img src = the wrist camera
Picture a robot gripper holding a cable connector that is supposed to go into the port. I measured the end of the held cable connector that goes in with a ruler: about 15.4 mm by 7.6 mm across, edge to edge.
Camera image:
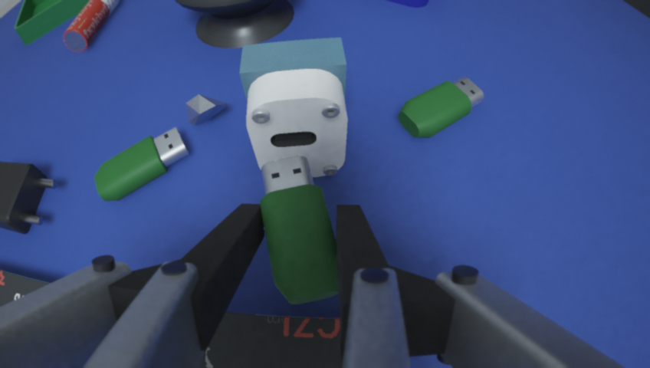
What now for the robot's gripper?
Swing the cable connector's rear end 8° left, pivoting on its tip. Move the cable connector 3.3 mm right and 1.1 mm toward the camera. Then slide it straight in.
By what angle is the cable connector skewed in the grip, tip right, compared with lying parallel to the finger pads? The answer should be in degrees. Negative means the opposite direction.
-14
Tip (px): (284, 164)
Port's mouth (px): (293, 139)
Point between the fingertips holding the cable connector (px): (299, 221)
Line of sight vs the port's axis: 53°
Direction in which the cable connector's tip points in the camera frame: [-0.23, -0.85, 0.48]
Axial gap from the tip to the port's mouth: 9.3 mm
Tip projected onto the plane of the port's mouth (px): (283, 141)
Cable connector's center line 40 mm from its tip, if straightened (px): (289, 287)
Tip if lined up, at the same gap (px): (294, 162)
